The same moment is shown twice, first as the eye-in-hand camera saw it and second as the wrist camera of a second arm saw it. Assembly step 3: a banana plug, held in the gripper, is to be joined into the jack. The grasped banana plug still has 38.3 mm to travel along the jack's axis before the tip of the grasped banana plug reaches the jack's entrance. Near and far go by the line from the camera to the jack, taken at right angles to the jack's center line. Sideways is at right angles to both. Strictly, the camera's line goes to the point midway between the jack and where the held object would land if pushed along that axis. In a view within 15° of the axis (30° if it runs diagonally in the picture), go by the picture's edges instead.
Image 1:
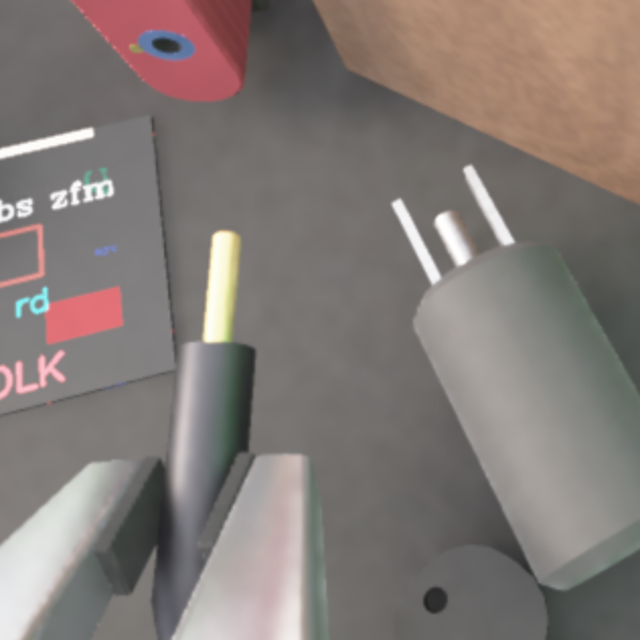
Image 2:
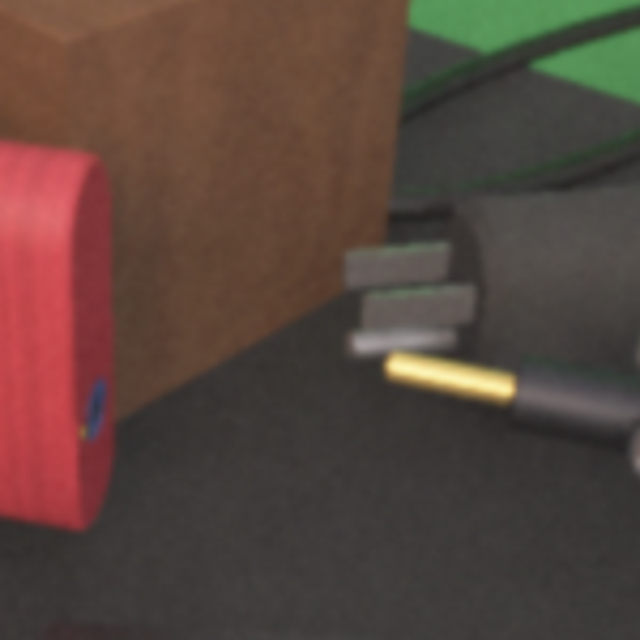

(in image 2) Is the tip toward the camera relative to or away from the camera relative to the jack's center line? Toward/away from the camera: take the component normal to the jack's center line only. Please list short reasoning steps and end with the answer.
Image 2: tip at (387, 364), jack at (96, 408)
Image 1: tip at (227, 233), jack at (166, 45)
Let g be the gap along the axis, d the offset away from image 2's camera, and s the offset downward in image 2
s ≈ -12.8 mm
In image 2 it looks 39.3 mm out along the axis: 0.97 g + 0.25 d + 0.01 s = 39.3
In image 1 it looks 11.3 mm across the axis (right is positive): 0.98 d - 0.18 s = 11.3
Solving: g = 38.3 mm, d = 9.2 mm
Final answer: away
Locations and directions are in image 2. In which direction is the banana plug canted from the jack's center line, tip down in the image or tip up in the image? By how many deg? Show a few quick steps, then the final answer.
Tip at (387, 364)
30 mm back along its center line: (602, 409)
If it were straight, that would be at (604, 399)
The difference has a component of 10.0 px down in the image
At about 7.28 px/mm, that's 10.0 / 7.28 = 1.4 mm
Its back end leans asin(1.4 / 30) = 3° that way, so its tip points up in the image
Final answer: up, 3 degrees
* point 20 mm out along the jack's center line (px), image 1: (154, 148)
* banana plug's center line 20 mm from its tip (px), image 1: (216, 363)
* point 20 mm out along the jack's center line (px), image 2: (236, 433)
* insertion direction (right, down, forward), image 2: [-0.97, -0.15, 0.18]
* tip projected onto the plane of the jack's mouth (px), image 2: (126, 322)
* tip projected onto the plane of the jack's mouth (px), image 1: (245, 24)
